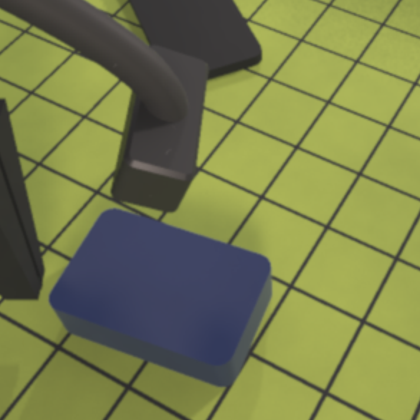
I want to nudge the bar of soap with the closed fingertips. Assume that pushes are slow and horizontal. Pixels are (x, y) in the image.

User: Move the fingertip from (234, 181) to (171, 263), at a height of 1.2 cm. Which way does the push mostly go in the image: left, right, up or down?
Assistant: down

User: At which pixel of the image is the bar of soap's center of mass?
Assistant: (166, 294)

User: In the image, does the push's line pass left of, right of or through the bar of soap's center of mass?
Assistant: Left of it

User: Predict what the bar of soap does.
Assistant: It slides, and turns counterclockwise by about 15° (seen from above).
